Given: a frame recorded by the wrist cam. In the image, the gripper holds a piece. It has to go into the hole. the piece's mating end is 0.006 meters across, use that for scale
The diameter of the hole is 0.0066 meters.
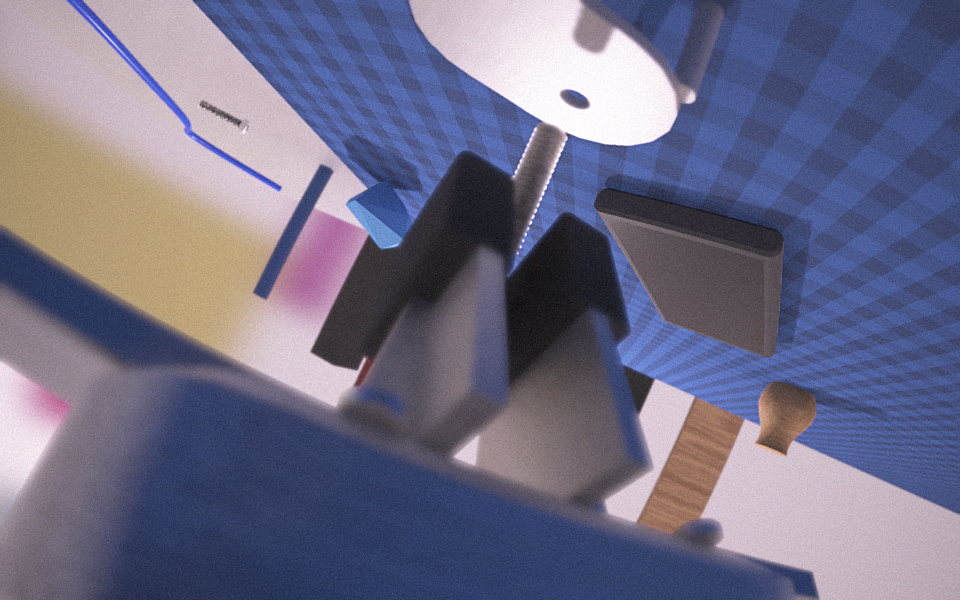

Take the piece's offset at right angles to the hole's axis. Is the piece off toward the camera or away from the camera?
toward the camera
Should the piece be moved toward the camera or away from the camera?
away from the camera
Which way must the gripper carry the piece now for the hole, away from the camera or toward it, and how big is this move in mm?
Away from the camera, 1.4 mm.
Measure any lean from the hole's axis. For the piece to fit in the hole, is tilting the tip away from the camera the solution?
No
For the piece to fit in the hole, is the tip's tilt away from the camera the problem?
Yes
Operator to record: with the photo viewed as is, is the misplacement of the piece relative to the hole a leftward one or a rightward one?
Leftward
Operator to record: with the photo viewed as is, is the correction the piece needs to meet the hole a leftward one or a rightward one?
Rightward
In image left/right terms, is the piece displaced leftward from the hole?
Yes
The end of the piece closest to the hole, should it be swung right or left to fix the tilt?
It should be swung right.
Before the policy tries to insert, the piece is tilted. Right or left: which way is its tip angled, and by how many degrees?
Left, 2.2 degrees
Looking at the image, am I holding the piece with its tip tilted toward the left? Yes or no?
Yes
